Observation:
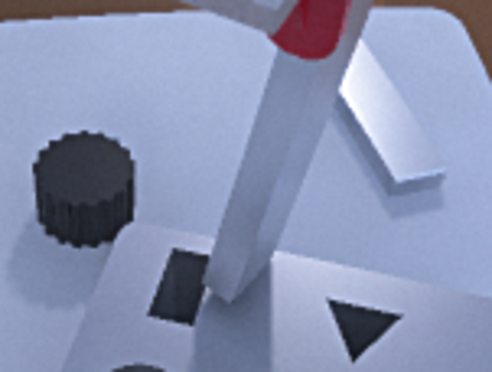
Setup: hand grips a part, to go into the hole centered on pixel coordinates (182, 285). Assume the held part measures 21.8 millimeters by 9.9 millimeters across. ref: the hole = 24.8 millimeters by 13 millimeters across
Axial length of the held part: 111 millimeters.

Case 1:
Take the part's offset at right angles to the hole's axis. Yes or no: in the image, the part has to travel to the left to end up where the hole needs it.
Yes
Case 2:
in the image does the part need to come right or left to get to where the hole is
left
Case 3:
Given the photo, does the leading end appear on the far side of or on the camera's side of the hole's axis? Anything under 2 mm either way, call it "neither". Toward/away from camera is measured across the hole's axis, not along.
far side
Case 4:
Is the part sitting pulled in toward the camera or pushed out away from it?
Pushed out away from the camera, 3.4 mm.
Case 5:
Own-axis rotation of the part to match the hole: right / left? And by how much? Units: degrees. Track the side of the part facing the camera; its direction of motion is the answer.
19° right
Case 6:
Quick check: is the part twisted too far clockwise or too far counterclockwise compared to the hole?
clockwise
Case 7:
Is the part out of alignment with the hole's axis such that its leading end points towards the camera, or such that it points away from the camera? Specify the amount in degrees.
0°
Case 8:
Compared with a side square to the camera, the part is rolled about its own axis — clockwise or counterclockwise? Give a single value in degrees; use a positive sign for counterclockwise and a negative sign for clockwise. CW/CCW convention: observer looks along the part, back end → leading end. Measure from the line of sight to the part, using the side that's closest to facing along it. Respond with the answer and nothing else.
-17
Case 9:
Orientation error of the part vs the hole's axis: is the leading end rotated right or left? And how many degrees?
11° left
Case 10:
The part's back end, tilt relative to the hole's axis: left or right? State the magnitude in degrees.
11° right
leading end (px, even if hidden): [236, 272]
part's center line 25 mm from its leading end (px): [258, 214]
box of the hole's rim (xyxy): [146, 247, 216, 326]
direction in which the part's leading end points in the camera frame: [-0.14, 0.57, 0.81]
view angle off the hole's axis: 37°
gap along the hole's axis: 2.0 mm
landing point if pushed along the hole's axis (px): [236, 276]
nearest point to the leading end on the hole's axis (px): [182, 281]
